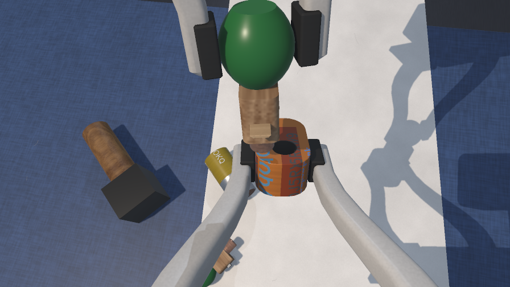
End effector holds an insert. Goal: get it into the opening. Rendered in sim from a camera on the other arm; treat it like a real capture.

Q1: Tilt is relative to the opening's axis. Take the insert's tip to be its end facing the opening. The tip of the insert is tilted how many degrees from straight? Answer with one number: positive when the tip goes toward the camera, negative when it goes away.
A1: -6°
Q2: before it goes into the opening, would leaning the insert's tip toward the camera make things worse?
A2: no
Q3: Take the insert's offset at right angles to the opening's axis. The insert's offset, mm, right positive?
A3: -8 mm
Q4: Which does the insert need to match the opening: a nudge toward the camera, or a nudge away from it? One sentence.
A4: It needs a nudge away from the camera.
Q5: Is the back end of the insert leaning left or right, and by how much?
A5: Left, 3°
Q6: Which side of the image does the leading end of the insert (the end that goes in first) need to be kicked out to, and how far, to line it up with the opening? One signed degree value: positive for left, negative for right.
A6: 3°
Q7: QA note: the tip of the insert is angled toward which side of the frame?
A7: Right
